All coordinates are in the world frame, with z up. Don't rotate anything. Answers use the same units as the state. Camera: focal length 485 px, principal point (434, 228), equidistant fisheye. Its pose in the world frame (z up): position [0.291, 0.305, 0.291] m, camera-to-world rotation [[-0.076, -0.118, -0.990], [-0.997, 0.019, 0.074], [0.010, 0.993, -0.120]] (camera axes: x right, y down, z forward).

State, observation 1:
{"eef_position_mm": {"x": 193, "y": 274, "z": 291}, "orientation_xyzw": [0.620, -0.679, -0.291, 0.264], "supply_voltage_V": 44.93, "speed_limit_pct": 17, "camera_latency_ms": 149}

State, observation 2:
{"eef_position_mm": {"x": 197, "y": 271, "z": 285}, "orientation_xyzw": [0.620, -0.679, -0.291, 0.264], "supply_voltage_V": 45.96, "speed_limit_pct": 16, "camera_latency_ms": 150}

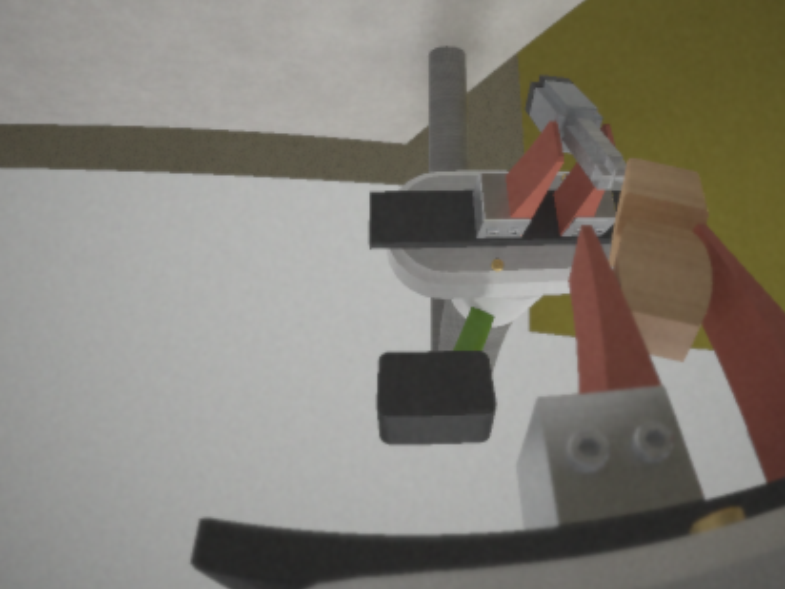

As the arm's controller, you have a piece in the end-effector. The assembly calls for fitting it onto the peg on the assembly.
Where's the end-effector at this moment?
{"x": 197, "y": 271, "z": 285}
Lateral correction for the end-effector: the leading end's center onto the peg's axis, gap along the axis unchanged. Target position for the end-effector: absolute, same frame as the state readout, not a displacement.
{"x": 196, "y": 277, "z": 287}
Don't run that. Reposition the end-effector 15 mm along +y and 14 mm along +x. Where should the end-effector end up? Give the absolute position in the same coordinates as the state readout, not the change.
{"x": 211, "y": 286, "z": 285}
